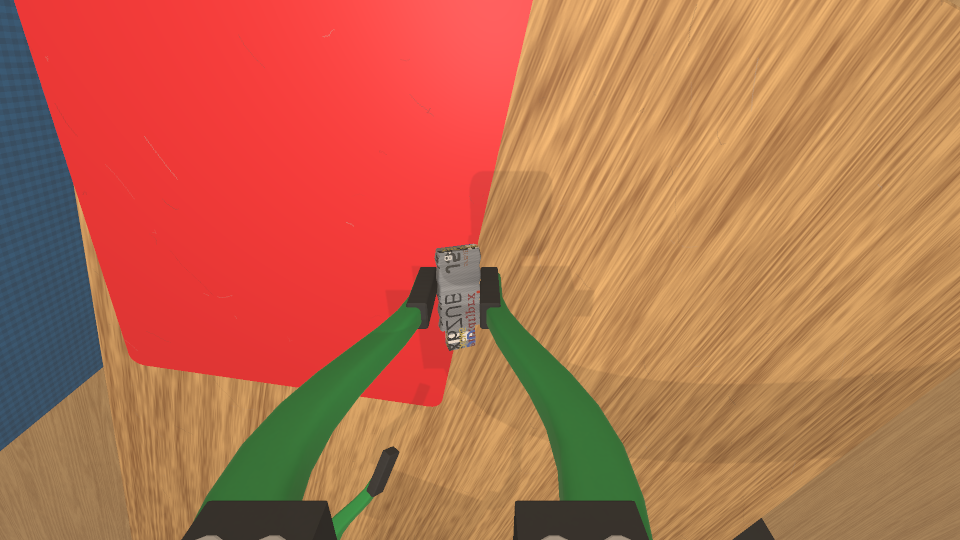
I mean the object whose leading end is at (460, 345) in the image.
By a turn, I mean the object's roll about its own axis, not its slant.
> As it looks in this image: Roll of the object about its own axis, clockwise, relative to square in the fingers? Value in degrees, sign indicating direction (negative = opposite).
-20

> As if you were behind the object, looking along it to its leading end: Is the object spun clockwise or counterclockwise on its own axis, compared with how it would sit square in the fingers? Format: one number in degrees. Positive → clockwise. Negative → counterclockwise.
-20

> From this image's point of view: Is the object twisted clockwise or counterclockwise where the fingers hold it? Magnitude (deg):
Counterclockwise, 20°

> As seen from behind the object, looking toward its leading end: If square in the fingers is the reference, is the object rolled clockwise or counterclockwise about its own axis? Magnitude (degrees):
Counterclockwise, 20°
